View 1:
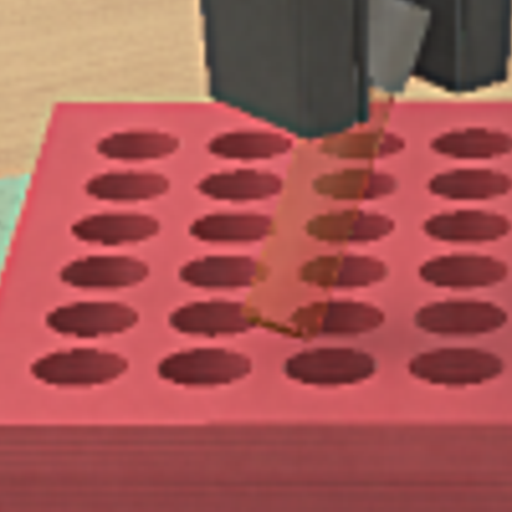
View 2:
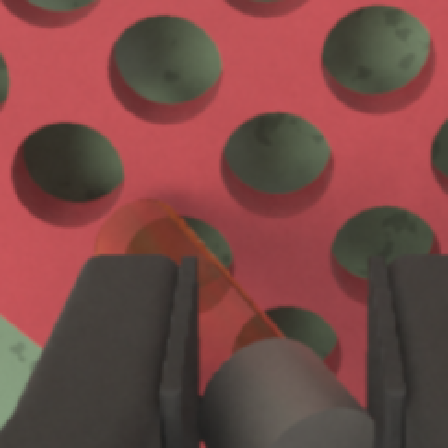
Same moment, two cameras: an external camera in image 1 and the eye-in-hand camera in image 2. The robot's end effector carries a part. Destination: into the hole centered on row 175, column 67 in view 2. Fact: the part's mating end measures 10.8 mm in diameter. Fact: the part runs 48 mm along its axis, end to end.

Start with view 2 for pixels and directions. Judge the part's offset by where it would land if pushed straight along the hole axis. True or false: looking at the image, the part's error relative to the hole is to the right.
True
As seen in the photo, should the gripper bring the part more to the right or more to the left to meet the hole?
It should bring it more to the left.
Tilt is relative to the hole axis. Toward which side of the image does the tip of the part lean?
Left
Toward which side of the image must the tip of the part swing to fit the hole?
Right
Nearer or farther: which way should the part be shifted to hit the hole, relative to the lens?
Nearer
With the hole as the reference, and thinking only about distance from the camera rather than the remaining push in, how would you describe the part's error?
Further from the camera than the target
